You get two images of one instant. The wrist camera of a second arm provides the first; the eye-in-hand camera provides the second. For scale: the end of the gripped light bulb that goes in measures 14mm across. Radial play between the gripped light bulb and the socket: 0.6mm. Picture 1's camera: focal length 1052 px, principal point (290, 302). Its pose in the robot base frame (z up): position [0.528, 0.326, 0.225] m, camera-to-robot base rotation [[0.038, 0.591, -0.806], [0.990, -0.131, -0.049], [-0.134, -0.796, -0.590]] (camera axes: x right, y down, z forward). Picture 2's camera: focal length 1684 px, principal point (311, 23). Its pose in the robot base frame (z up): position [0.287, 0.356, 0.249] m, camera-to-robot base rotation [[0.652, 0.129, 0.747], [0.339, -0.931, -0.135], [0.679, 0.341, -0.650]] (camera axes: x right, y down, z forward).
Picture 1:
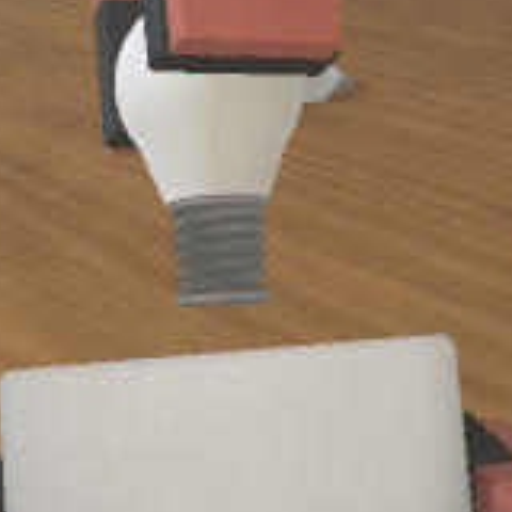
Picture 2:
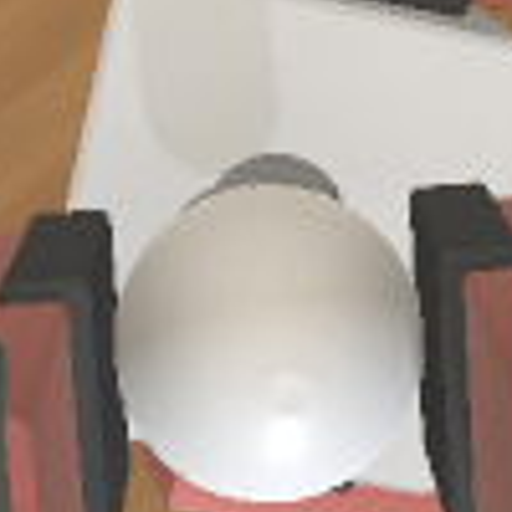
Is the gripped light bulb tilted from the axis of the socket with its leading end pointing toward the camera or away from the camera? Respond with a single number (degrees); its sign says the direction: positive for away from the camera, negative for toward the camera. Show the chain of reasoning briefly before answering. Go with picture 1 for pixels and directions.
Leading end at (223, 303)
30 mm back along its center line: (209, 86)
If it were straight, that would be at (206, 90)
The difference has a component of 3.8 px toward the camera
At about 2.18 px/mm, that's 3.8 / 2.18 = 1.7 mm
Its rear end leans asin(1.7 / 30) = 3° that way, so its leading end points away from the camera
So: 3
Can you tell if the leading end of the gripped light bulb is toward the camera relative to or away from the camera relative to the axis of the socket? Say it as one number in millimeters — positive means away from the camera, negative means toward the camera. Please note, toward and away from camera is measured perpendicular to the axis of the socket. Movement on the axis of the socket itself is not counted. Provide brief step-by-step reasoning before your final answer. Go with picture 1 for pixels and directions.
Picture 1: leading end at (223, 303), socket at (238, 361)
Picture 2: leading end at (233, 247), socket at (274, 223)
Let g be the gap along the axis, d the offset away from picture 1's camera, and s the offset to the right in picture 1
s ≈ -1.4 mm
In picture 1 it looks 8.1 mm out along the axis: 1.0 g - 0.04 d = 8.1
In picture 2 it looks -4.6 mm across the axis (right is positive): -0.89 d + 0.45 s = -4.6
Solving: g = 8.3 mm, d = 4.5 mm
So: 4.5
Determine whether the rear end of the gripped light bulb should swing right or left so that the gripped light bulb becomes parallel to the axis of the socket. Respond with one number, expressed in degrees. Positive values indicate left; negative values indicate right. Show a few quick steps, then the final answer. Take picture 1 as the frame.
Leading end at (223, 303)
30 mm back along its center line: (209, 86)
If it were straight, that would be at (206, 90)
The difference has a component of 3.9 px right
At about 7.21 px/mm, that's 3.9 / 7.21 = 0.5 mm
Its rear end leans asin(0.5 / 30) = 1° that way, so its leading end points left
So: 1
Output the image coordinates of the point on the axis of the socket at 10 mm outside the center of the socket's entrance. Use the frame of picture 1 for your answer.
(232, 286)
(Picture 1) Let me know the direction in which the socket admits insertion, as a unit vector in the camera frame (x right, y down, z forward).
[0.09, 0.99, -0.10]
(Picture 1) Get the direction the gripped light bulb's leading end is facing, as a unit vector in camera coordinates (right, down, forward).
[0.07, 1.00, -0.04]
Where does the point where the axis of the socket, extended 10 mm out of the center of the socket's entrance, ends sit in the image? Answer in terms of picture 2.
(280, 248)
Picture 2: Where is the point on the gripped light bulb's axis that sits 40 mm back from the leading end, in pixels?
(285, 381)
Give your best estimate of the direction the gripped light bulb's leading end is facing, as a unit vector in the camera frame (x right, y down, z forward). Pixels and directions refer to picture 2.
[-0.14, -0.13, 0.98]
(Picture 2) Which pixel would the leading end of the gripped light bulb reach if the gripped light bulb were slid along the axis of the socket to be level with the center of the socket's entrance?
(230, 227)
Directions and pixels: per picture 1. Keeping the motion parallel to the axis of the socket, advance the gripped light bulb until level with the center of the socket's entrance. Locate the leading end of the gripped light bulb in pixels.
(228, 363)
